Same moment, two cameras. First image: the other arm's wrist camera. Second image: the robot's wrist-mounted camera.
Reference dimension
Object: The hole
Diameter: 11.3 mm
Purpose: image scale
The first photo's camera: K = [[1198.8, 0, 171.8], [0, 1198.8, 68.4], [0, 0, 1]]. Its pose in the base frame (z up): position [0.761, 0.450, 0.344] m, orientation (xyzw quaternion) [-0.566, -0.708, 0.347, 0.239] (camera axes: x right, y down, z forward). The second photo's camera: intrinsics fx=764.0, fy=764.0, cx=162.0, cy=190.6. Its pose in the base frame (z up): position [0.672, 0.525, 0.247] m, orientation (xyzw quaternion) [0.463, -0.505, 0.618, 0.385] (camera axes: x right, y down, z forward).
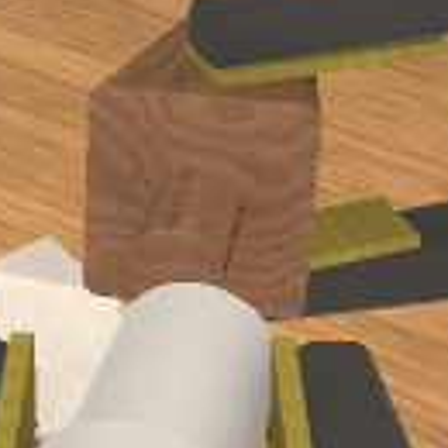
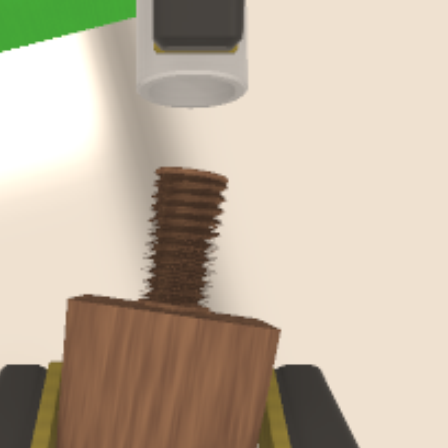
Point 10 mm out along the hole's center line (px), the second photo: (192, 169)
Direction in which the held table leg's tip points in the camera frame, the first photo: [-0.16, 0.28, -0.95]
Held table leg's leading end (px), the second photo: (192, 173)
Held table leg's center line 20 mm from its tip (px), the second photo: (170, 326)
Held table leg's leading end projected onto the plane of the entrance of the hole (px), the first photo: (143, 338)
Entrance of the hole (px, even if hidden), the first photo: (199, 350)
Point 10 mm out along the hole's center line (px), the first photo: (224, 284)

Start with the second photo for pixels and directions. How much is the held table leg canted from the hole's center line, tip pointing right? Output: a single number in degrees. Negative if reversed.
8.2

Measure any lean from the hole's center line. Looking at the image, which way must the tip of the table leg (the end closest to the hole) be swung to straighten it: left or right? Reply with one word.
left

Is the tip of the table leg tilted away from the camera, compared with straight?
No

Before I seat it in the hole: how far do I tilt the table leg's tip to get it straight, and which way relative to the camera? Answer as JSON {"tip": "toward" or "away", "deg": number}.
{"tip": "away", "deg": 4.5}
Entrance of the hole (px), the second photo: (191, 92)
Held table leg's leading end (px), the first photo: (171, 277)
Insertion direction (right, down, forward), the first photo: [-0.25, 0.40, -0.88]
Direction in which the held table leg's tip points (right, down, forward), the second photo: [0.14, -0.98, 0.11]
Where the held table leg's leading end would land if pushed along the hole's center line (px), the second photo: (191, 104)

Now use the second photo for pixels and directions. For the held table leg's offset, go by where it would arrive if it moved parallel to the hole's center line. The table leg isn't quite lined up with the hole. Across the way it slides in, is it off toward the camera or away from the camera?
away

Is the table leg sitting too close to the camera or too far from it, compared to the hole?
Too far
